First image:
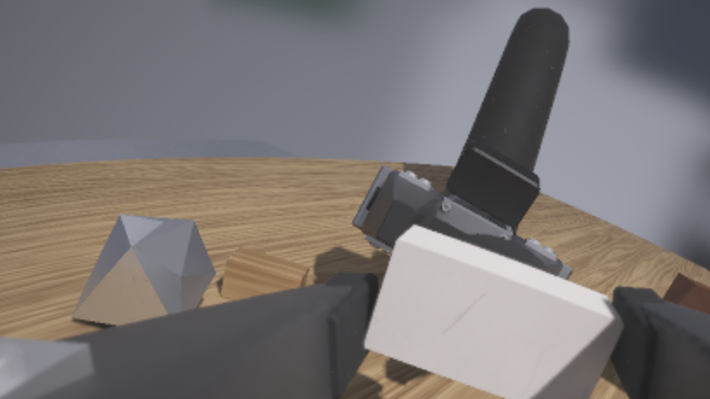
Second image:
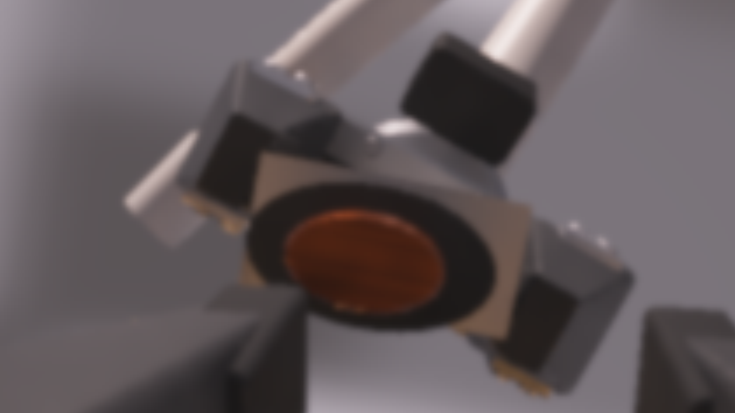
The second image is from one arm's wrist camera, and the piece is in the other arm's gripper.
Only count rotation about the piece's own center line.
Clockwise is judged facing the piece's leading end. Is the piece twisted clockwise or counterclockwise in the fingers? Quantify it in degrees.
18° counterclockwise
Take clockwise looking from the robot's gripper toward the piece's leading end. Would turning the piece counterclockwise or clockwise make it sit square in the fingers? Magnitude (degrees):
18° counterclockwise
